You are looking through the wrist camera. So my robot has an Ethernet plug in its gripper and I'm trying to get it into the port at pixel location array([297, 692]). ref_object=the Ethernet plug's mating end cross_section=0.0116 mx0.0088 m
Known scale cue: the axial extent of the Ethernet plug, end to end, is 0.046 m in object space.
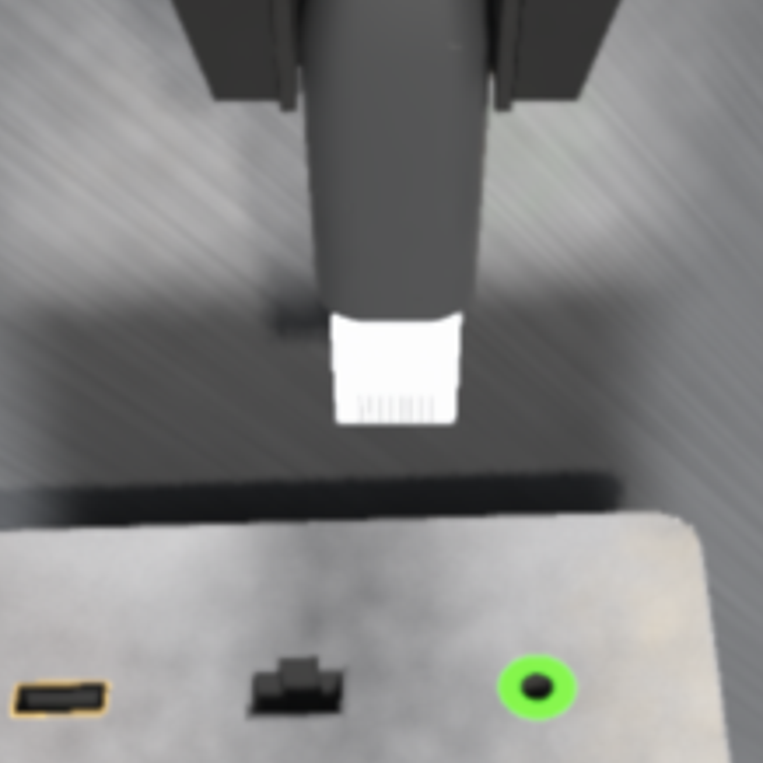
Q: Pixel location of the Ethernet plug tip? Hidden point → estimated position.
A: (395, 397)

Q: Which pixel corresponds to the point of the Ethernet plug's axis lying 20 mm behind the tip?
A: (395, 234)

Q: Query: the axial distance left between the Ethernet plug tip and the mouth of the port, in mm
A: 50.4

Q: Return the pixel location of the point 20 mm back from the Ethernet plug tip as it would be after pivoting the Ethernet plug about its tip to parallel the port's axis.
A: (385, 223)

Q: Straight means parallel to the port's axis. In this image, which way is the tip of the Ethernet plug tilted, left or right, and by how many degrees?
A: Left, 2 degrees

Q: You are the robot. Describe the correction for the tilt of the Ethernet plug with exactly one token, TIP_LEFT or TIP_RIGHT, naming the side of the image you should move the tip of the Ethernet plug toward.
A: TIP_RIGHT

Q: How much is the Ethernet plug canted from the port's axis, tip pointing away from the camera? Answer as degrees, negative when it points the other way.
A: 4

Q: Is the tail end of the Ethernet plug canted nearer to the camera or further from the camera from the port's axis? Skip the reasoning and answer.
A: nearer
